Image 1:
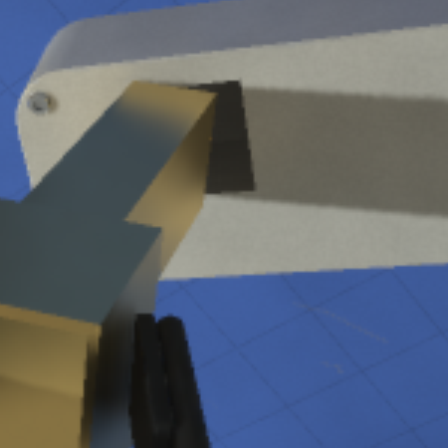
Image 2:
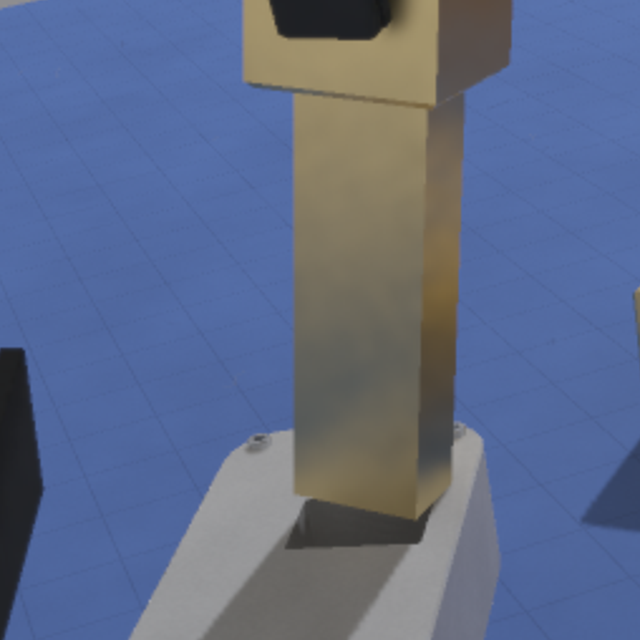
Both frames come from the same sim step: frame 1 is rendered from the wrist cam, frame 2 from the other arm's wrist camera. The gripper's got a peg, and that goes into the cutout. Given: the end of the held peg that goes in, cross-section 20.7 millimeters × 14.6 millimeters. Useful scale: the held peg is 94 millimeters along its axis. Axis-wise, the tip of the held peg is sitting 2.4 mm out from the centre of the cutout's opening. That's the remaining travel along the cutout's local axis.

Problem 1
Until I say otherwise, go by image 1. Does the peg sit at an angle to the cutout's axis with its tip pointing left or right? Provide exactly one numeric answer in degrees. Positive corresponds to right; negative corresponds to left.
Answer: 8
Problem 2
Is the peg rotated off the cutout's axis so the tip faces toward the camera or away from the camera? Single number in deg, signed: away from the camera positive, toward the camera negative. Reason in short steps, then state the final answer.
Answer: Tip at [168, 144]
50 mm back along its center line: [82, 259]
If it were straight, that would be at [119, 307]
The difference has a component of 33.3 px toward the camera
At about 5.68 px/mm, that's 33.3 / 5.68 = 5.9 mm
Its back end leans asin(5.9 / 50) = 7° that way, so its tip points away from the camera
Answer: 7
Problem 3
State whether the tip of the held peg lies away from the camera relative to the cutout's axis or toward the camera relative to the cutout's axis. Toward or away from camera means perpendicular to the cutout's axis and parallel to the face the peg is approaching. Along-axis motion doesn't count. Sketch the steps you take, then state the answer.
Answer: Image 1: tip at [168, 144], cutout at [204, 140]
Image 2: tip at [373, 488], cutout at [361, 520]
Let g be the gap along the axis, d the offset away from image 1's camera, and s the offset to the right in image 1
s ≈ -5.8 mm
In image 1 it looks 2.0 mm out along the axis: 0.48 g + 0.88 d + 0.02 s = 2.0
In image 2 it looks 4.6 mm out along the axis: 0.88 g + 0.3 d - 0.38 s = 4.6
Solving: g = 2.3 mm, d = 1.1 mm
Answer: Away
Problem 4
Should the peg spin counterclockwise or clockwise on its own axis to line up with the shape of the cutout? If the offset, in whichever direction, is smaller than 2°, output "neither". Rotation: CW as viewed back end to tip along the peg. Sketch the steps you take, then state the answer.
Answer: Across its tip, its midline runs from [128, 137] to [209, 150]
Matched to the cutout, that would run from [128, 146] to [209, 141]
So it's rolled about 13° clockwise
Answer: Counterclockwise
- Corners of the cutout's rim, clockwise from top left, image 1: [151, 89], [240, 79], [255, 190], [170, 197]
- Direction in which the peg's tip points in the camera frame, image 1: [0.36, -0.45, 0.82]
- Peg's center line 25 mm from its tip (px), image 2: [375, 339]
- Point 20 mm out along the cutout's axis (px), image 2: [340, 406]
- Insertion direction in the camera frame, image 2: [0.15, 0.90, 0.41]
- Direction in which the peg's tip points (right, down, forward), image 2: [-0.02, 0.93, 0.37]
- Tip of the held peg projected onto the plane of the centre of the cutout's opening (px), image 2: [375, 502]
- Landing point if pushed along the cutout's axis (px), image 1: [170, 137]
